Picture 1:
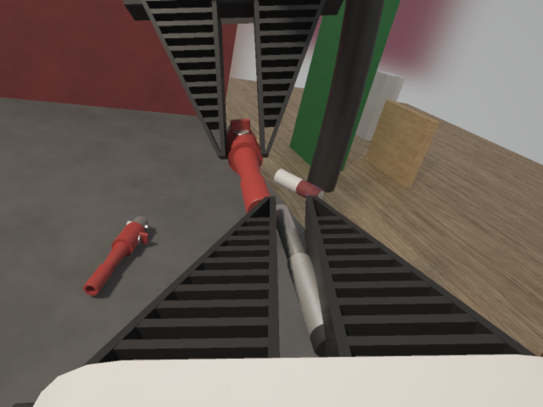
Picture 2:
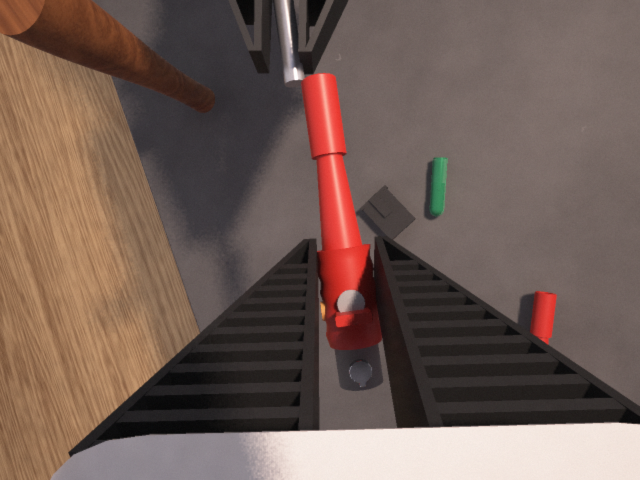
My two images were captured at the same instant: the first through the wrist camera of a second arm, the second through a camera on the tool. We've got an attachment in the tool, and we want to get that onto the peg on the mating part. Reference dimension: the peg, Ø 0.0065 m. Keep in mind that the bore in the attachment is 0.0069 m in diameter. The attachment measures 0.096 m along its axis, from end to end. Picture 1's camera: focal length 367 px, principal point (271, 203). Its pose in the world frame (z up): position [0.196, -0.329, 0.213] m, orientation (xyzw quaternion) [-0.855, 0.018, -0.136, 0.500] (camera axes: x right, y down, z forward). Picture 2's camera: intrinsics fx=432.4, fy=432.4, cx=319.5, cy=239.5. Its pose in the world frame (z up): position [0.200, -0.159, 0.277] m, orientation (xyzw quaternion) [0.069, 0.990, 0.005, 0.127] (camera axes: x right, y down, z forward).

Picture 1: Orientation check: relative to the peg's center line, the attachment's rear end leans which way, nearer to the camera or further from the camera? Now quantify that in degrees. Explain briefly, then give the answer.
Leading end at (260, 211)
50 mm back along its center line: (246, 161)
If it were straight, that would be at (246, 160)
The difference has a component of 0.7 px further from the camera
At about 1.84 px/mm, that's 0.7 / 1.84 = 0.4 mm
Its rear end leans asin(0.4 / 50) = 0° that way
Answer: 0°
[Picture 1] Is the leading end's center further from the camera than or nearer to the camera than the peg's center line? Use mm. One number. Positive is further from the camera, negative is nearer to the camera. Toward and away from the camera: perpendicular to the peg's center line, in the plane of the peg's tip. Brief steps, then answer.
Picture 1: leading end at (260, 211), peg at (279, 211)
Picture 2: leading end at (318, 79), peg at (294, 83)
Let g be the gap along the axis, d the offset away from picture 1's camera, and s the offset to the right in picture 1
s ≈ -7.0 mm
In picture 1 it looks 2.6 mm out along the axis: 0.54 g - 0.84 d - 0.04 s = 2.6
In picture 2 it looks -0.2 mm out along the axis: 0.94 g + 0.33 d - 0.08 s = -0.2
Solving: g = 0.1 mm, d = -2.7 mm
Answer: -2.7
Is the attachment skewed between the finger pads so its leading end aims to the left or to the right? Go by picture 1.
Right
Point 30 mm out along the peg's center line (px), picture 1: (267, 178)
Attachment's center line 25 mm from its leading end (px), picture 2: (329, 159)
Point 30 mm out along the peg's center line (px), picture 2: (308, 177)
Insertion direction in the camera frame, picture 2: [-0.14, -0.99, 0.00]
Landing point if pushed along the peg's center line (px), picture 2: (318, 79)
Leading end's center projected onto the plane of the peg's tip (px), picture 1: (261, 211)
